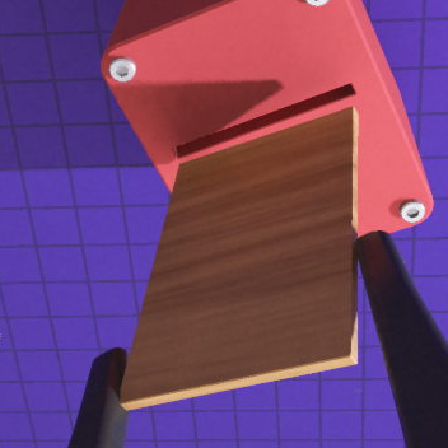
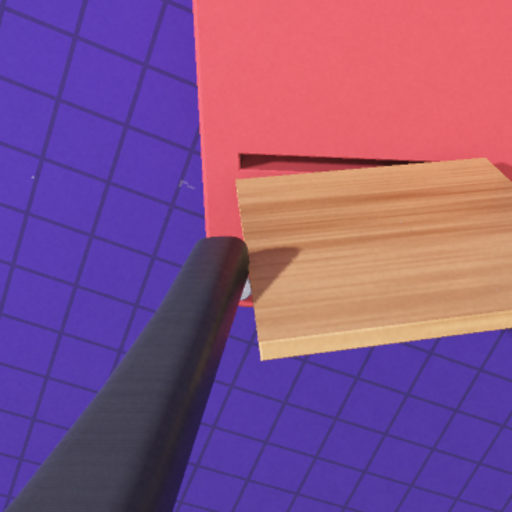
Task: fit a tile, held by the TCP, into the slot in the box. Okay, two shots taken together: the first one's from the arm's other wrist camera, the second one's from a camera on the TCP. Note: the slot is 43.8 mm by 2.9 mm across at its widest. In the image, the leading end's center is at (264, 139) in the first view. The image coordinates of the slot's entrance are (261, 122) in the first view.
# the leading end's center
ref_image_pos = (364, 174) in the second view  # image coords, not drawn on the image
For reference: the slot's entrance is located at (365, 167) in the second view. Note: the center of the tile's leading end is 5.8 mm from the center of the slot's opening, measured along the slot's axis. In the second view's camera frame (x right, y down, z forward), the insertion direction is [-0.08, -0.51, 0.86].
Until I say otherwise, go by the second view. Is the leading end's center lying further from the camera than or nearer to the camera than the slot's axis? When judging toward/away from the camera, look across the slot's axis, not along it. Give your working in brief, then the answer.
The second view: leading end at (364, 174), slot at (365, 167)
The first view: leading end at (264, 139), slot at (261, 122)
Let g be the gap along the axis, d the offset away from the second view's camera, and s the offset to the right in the second view
s ≈ -0.2 mm
In the second view it looks 1.2 mm out along the axis: 0.38 g + 0.92 d = 1.2
In the first view it looks 3.7 mm out along the axis: 0.52 g - 0.76 d + 0.4 s = 3.7
Solving: g = 5.7 mm, d = -1.1 mm
Answer: nearer

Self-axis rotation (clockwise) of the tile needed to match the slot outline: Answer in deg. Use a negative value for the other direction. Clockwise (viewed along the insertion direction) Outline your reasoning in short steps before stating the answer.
Across its leading end, its midline runs from (236, 185) to (485, 163)
Matched to the slot, that would run from (235, 176) to (484, 172)
So it's rolled about 4° anticlockwise
Answer: 4

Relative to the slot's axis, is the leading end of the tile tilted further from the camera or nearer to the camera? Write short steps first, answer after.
Leading end at (364, 174)
50 mm back along its center line: (435, 294)
If it were straight, that would be at (370, 334)
The difference has a component of 33.7 px nearer to the camera
At about 6.93 px/mm, that's 33.7 / 6.93 = 4.9 mm
Its tail end leans asin(4.9 / 50) = 6° that way, so its leading end points further from the camera
Answer: further

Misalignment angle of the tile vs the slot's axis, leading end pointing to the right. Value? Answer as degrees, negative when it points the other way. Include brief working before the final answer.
Leading end at (364, 174)
50 mm back along its center line: (435, 294)
If it were straight, that would be at (370, 334)
The difference has a component of 65.7 px to the right
At about 8.19 px/mm, that's 65.7 / 8.19 = 8.0 mm
Its tail end leans asin(8.0 / 50) = 9° that way, so its leading end points to the left
Answer: -9
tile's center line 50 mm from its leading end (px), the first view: (236, 337)
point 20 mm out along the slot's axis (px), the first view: (261, 173)
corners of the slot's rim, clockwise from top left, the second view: (239, 154), (487, 164), (486, 179), (240, 169)
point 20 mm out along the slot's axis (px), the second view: (367, 216)
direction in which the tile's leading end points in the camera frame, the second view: [-0.24, -0.41, 0.88]
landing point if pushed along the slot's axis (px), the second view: (363, 161)
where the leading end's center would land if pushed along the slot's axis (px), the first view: (264, 125)

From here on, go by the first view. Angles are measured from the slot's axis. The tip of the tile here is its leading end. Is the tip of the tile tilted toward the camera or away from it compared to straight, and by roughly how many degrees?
Toward the camera, 9°
